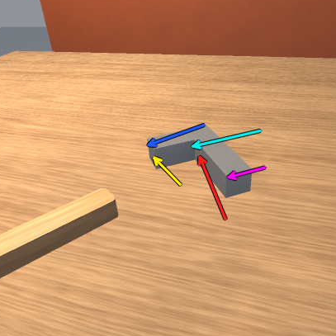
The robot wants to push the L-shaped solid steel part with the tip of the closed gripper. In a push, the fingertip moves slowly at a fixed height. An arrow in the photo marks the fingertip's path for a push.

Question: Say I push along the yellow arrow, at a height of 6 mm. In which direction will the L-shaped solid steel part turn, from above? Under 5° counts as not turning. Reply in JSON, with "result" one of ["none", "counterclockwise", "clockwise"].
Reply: {"result": "clockwise"}
